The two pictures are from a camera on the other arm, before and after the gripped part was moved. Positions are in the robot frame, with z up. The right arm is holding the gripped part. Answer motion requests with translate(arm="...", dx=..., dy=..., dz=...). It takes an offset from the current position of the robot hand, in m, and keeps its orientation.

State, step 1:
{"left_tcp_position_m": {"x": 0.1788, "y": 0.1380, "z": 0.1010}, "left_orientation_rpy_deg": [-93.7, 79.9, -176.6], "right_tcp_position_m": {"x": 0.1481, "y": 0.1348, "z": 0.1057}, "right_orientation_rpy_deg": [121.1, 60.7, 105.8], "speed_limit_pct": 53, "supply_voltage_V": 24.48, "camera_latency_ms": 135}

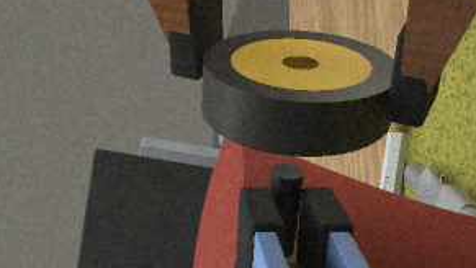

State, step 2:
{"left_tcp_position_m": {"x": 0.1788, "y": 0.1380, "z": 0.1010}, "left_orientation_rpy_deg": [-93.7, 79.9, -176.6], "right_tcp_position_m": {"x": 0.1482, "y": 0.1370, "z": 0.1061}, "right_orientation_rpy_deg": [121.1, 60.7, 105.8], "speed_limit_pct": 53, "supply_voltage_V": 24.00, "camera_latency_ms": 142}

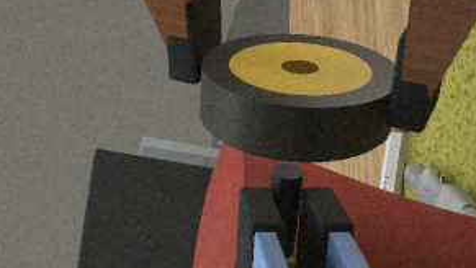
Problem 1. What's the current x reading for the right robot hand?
0.1482
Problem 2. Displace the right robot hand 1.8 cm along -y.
translate(arm="right", dx=0.0000, dy=-0.0180, dz=0.0000)
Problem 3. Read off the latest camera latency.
142 ms
